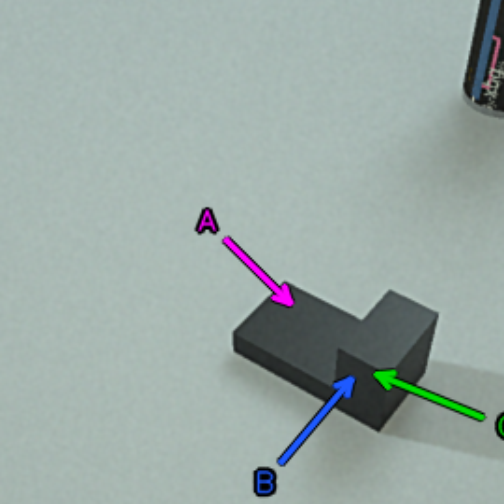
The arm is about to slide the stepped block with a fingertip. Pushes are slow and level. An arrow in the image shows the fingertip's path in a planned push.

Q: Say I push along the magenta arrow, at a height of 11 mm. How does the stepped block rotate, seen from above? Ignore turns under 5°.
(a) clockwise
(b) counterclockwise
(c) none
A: c
